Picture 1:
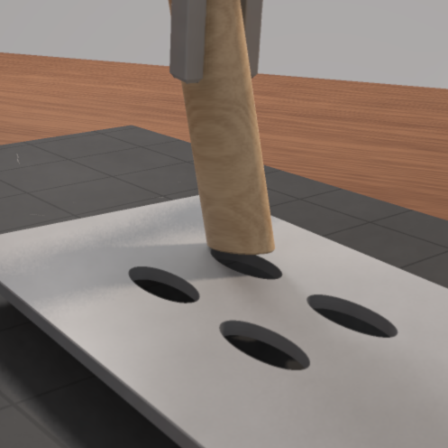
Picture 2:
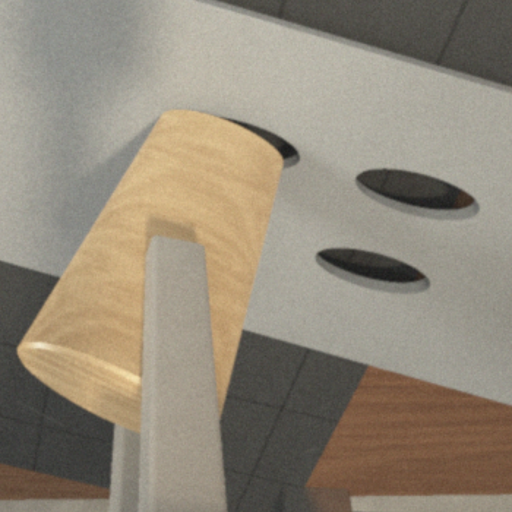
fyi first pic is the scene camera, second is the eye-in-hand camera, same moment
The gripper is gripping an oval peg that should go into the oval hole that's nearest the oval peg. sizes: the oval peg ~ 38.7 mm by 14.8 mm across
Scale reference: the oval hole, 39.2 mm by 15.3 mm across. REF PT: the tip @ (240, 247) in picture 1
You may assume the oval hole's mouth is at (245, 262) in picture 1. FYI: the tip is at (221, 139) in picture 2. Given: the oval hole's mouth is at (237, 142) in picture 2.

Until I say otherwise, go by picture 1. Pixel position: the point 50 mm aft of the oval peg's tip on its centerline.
(219, 108)
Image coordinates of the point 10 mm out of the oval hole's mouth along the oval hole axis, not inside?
(244, 235)
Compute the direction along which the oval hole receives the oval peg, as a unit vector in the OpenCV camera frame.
[-0.01, 0.94, 0.34]
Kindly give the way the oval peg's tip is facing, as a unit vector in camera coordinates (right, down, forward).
[0.13, 0.97, 0.22]
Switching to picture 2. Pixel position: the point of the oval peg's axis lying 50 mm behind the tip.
(174, 251)
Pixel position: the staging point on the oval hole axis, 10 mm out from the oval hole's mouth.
(237, 162)
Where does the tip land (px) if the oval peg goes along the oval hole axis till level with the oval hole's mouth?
(221, 133)
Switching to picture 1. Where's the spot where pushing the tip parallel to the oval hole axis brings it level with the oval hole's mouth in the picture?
(240, 257)
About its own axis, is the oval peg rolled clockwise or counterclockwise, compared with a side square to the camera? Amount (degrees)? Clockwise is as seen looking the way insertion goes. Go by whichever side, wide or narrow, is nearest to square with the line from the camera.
Counterclockwise, 31.8°
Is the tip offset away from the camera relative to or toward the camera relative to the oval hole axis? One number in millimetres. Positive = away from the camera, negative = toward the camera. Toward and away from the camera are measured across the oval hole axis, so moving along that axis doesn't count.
6
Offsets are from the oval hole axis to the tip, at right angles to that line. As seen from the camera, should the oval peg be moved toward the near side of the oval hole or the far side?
near
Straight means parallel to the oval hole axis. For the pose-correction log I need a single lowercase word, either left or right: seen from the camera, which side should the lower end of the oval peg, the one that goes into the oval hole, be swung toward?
left
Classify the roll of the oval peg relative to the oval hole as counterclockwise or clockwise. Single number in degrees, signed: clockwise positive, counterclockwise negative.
0.0
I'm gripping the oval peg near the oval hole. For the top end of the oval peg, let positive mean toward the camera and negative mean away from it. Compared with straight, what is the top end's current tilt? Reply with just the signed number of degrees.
-7.8
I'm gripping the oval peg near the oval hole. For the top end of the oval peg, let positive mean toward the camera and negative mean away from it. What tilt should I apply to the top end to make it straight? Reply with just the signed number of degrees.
7.8
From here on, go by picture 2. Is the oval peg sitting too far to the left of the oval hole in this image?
Yes
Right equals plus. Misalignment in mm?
-5 mm
